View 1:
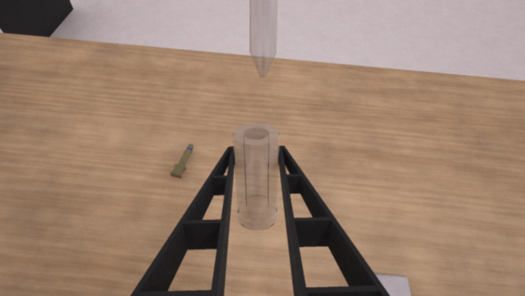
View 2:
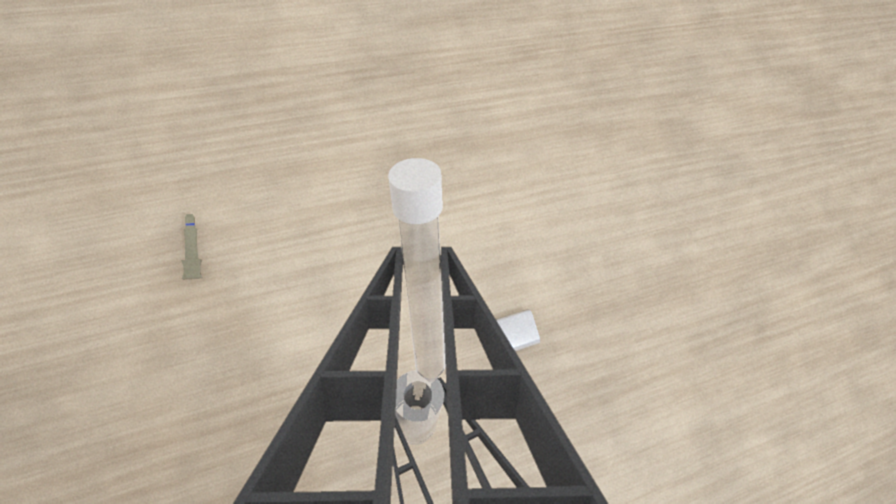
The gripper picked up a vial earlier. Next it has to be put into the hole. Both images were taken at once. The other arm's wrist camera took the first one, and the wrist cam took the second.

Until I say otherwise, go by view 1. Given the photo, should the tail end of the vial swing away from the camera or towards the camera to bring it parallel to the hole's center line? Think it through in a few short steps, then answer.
If it were straight, the vial would be seen about 72° from end-on
It's seen about 87° from end-on
Its tail end leans 87 - 72 = 15° away from the camera, so its tip points towards the camera
Answer: towards
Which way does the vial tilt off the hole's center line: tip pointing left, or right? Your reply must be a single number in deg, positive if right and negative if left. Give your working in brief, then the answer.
Tip at (262,77)
20 mm back along its center line: (263,24)
If it were straight, that would be at (262,24)
The difference has a component of 0.9 px right
At about 2.62 px/mm, that's 0.9 / 2.62 = 0.3 mm
Its tail end leans asin(0.3 / 20) = 1° that way, so its tip points left
Answer: -1
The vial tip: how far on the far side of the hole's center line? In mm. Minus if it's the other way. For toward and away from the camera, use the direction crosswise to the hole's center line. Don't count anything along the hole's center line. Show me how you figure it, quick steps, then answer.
View 1: tip at (262,77), hole at (256,133)
View 2: tip at (431,379), hole at (417,395)
Let g be the gap along the axis, d the offset away from view 1's camera, and s the offset to the right in view 1
s ≈ 3.2 mm
In view 1 it looks 22.6 mm out along the axis: 0.88 g + 0.47 d - 0.01 s = 22.6
In view 2 it looks 6.1 mm out along the axis: 0.26 g + 0.83 d + 0.49 s = 6.1
Solving: g = 27.4 mm, d = -3.1 mm
Answer: -3.1
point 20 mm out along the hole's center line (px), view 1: (255,91)
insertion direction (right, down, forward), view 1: [0.00, 0.86, 0.51]
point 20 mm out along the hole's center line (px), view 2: (419,381)
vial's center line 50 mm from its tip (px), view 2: (424,291)
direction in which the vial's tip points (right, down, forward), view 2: [0.02, 0.69, 0.72]
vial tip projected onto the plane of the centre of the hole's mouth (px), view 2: (428,398)
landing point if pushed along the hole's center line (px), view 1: (263,136)
